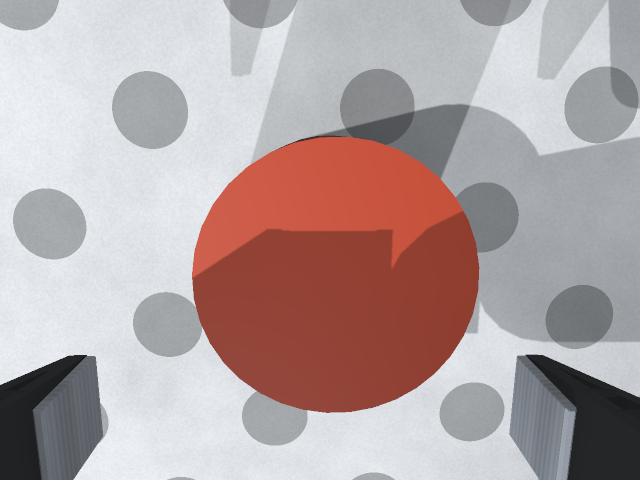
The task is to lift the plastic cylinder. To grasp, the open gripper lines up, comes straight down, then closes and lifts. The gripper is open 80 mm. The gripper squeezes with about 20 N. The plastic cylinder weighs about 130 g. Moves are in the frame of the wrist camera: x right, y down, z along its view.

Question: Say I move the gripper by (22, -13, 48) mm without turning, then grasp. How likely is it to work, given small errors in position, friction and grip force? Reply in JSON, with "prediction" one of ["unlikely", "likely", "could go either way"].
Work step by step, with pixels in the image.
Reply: Open fingertips: (248, 299) and (523, 299)
Their height above the table: 13 mm
Way in: a finger hits the plastic cylinder at (213, 334).
Answer: {"prediction": "unlikely"}

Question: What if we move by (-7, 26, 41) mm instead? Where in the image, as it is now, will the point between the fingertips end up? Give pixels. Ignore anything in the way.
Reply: (285, 444)

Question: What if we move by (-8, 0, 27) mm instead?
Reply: (278, 361)

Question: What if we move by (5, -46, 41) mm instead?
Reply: (330, 183)
